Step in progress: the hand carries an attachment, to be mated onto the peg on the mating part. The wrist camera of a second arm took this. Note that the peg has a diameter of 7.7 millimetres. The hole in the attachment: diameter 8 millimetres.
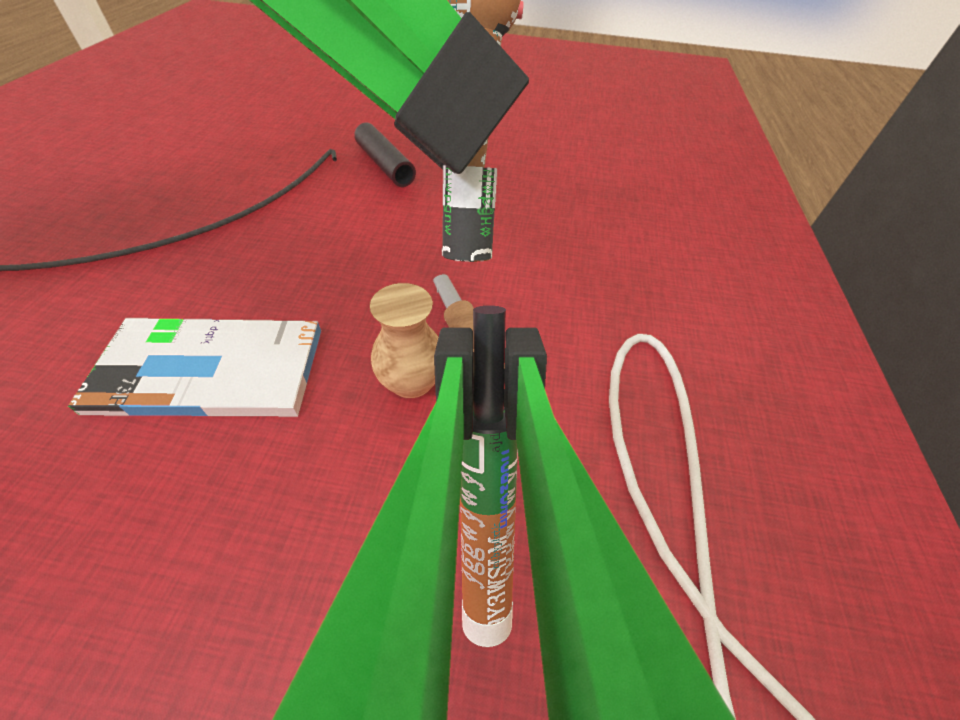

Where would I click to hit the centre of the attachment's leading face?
x=467, y=257
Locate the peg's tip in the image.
x=489, y=309
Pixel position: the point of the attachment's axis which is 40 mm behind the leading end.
x=474, y=57
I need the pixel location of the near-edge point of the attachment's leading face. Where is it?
x=466, y=261
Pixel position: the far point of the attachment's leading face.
x=467, y=253
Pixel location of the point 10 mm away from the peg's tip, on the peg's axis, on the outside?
x=489, y=266
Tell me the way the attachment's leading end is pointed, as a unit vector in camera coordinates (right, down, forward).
[-0.05, 0.92, 0.40]
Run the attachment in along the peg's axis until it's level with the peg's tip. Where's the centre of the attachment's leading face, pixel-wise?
x=467, y=302
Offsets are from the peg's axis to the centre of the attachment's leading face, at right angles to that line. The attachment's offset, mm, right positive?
-5 mm
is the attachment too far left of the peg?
yes
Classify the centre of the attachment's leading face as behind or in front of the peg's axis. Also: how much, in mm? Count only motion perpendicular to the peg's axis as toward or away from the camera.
Behind, 7 mm
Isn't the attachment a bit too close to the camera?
No
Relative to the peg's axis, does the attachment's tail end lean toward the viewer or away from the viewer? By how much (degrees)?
Toward, 1°
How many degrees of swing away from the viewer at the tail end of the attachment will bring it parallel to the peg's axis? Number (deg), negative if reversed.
1
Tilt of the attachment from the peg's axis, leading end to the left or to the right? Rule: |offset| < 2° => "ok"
Left
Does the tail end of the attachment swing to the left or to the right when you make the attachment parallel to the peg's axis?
Left
